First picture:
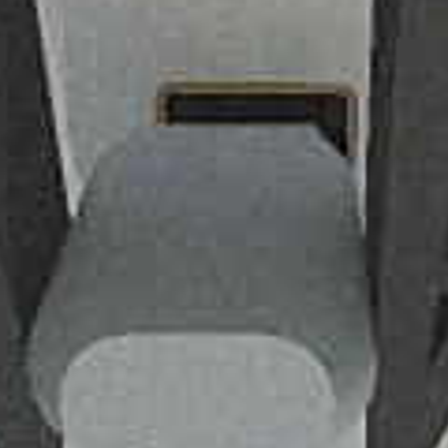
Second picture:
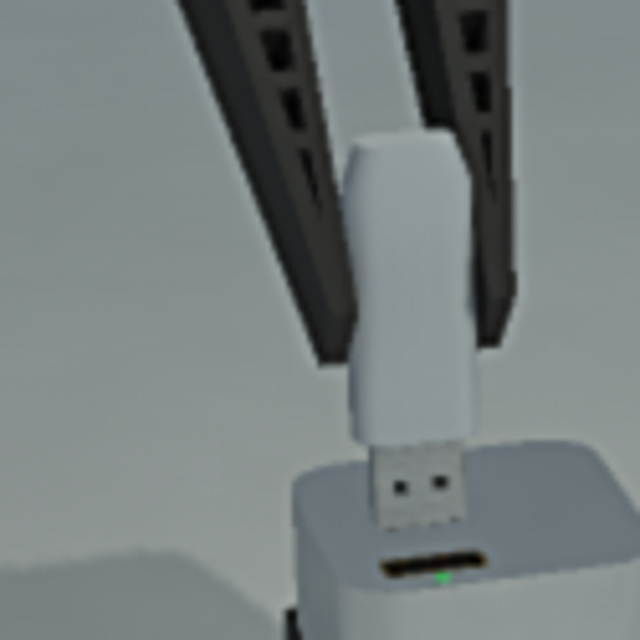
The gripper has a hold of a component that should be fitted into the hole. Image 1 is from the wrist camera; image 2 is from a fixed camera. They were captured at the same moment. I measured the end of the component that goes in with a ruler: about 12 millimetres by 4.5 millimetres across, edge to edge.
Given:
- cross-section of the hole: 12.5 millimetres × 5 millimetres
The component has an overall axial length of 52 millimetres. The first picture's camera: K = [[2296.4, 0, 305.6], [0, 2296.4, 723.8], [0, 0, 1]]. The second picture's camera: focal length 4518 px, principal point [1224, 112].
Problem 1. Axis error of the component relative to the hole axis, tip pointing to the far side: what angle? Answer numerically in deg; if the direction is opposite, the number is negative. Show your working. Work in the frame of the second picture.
If it were straight, the component would be seen about 68° from end-on
It's seen about 70° from end-on
Its tail end leans 70 - 68 = 2° to the far side, so its tip points to the near side
Final answer: -2
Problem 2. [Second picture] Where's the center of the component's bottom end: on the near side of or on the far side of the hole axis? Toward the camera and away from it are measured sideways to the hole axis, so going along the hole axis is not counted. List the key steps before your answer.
The second picture: tip at [418, 520], hole at [433, 563]
The first picture: tip at [227, 159], hole at [256, 129]
Let g be the gap along the axis, d the offset away from the second picture's camera, and s the offset to the right in the second picture
s ≈ -1.7 mm
In the second picture it looks 5.8 mm out along the axis: 0.92 g + 0.38 d = 5.8
In the first picture it looks 2.1 mm out along the axis: 0.23 g - 0.97 d + 0.1 s = 2.1
Solving: g = 6.6 mm, d = -0.8 mm
Final answer: Near side
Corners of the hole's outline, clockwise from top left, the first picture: [164, 92], [348, 93], [346, 167], [166, 165]
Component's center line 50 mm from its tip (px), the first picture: [198, 390]
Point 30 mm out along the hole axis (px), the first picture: [246, 252]
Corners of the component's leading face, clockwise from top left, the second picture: [370, 520], [460, 509], [467, 520], [377, 531]
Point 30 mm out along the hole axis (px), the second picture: [425, 350]
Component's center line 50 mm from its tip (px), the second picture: [404, 155]
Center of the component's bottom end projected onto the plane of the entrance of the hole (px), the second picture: [420, 566]
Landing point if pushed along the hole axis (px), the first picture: [230, 135]
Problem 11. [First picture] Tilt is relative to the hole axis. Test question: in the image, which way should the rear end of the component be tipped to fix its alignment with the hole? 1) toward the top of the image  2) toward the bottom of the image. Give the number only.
2
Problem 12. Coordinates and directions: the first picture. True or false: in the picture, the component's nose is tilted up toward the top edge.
False
